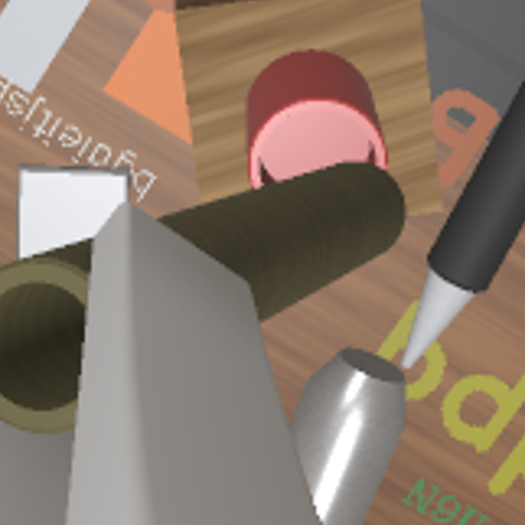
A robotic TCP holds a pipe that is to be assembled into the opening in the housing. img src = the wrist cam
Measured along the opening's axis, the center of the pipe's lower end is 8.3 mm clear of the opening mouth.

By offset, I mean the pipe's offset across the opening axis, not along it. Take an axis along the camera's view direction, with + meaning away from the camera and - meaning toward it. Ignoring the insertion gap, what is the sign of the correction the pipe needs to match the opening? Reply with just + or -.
-
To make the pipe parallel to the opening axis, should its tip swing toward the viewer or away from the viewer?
toward
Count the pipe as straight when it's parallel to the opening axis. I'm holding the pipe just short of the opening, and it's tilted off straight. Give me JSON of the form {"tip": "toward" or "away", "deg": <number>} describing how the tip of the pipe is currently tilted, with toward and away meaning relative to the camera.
{"tip": "away", "deg": 15}
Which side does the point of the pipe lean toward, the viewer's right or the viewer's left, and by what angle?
The viewer's right, 12°
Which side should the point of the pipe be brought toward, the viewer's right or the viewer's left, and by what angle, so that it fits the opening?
The viewer's left, 12°
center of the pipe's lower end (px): [355, 210]
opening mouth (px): [317, 165]
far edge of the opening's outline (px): [327, 220]
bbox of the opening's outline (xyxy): [259, 109, 376, 221]
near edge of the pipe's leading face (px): [349, 160]
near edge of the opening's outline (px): [307, 110]
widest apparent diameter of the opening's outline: 118 px
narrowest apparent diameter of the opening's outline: 112 px
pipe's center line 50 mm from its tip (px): [271, 246]
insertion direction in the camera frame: [0.05, -0.28, 0.96]
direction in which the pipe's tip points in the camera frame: [0.30, -0.06, 0.95]
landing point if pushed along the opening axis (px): [352, 192]
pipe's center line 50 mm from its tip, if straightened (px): [382, 345]
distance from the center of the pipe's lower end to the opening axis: 6.2 mm
